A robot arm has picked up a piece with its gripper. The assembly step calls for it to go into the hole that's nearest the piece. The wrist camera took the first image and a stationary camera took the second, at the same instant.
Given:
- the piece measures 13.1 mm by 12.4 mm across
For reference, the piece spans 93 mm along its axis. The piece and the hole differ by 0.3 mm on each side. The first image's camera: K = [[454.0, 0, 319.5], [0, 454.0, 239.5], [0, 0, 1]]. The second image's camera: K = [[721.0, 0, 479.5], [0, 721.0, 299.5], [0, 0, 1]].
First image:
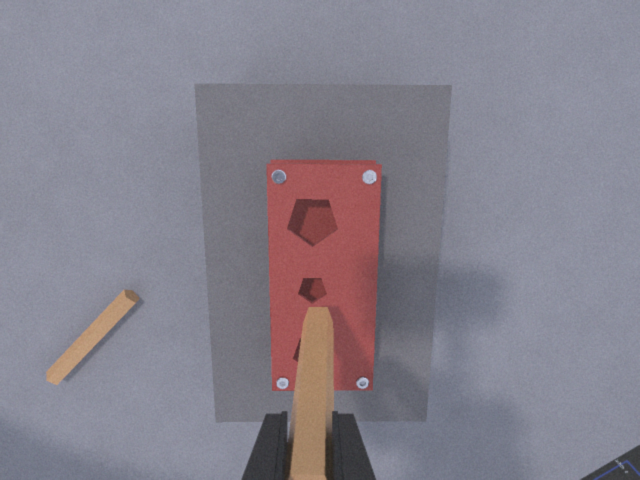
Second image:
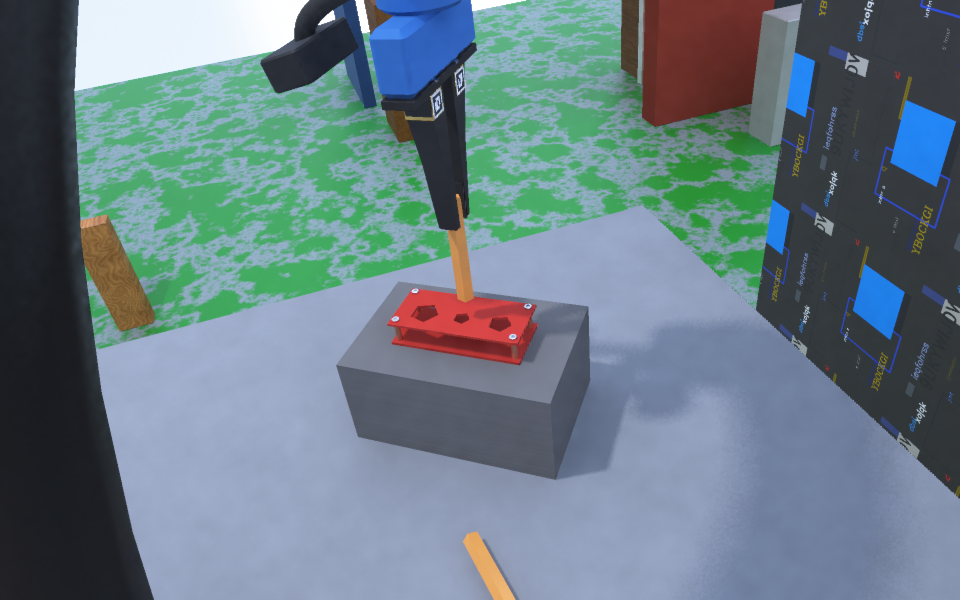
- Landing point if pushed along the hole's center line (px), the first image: (317, 300)
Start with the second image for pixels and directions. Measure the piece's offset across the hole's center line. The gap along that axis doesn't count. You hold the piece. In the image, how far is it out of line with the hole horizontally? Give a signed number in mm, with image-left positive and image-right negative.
-6.0 mm
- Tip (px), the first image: (318, 318)
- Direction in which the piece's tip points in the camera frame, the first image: [0.02, -0.28, 0.96]
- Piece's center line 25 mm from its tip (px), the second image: (462, 272)
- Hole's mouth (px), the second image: (461, 318)
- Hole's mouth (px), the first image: (312, 289)
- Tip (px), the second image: (465, 297)
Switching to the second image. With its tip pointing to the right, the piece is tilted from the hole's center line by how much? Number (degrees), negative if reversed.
0
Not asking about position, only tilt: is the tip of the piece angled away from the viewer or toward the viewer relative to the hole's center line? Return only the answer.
Away
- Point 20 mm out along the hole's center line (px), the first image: (312, 306)
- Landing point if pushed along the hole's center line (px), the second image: (468, 317)
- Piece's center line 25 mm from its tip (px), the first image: (316, 348)
